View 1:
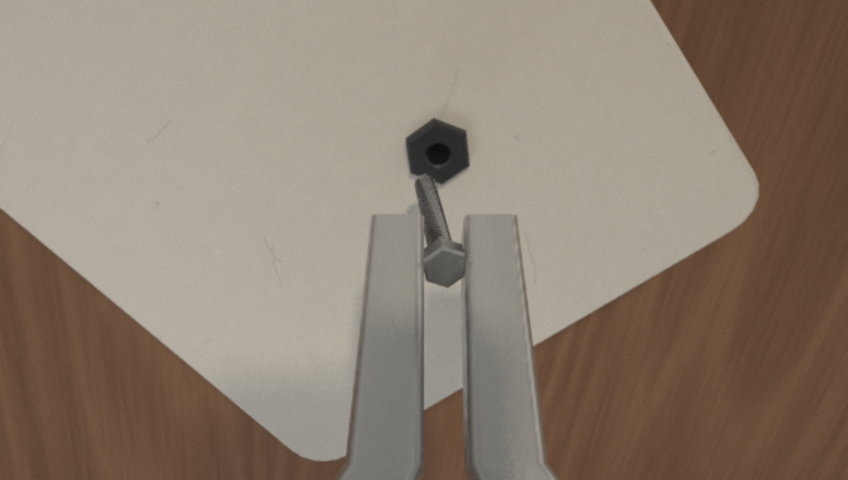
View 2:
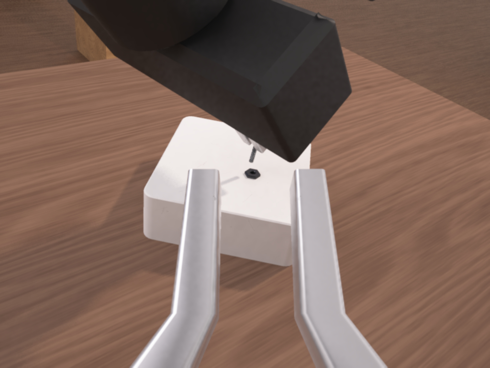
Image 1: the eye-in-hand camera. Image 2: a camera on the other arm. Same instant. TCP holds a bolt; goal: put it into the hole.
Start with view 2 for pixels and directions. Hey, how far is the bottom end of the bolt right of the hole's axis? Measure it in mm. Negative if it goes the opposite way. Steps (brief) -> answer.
Leading end at x=251, y=161, hole at x=252, y=172
Gap along the axis ≈ 7.0 mm
Pushed straight in, it lands at x=249, y=171
Its miss has a component of 3.5 px left
Scale that way ≈ 1.62 px/mm
Offset = 3.5 / 1.62 = 2.2 mm
Answer: -2.2

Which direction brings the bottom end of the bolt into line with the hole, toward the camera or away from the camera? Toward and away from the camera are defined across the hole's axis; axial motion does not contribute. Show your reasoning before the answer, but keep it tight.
View 2: leading end at x=251, y=161, hole at x=252, y=172
View 1: leading end at x=424, y=183, hole at x=438, y=155
Let g be the gap along the axis, d the offset away from view 2's camera, and s the offset to the right in view 2
s ≈ -2.2 mm
In view 2 it looks 6.2 mm out along the axis: 0.82 g + 0.57 d = 6.2
In view 1 it looks 3.6 mm out along the axis: 0.43 g - 0.75 d - 0.51 s = 3.6
Solving: g = 7.0 mm, d = 0.7 mm
Answer: Toward
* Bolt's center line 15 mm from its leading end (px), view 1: x=436, y=232
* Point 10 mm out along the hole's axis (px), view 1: x=441, y=187
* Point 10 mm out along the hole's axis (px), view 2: x=255, y=158
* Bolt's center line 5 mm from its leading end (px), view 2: x=253, y=154
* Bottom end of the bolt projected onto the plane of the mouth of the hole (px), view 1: x=423, y=161

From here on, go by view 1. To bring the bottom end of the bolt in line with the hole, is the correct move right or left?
Right

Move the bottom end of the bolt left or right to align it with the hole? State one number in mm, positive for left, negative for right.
-2.2
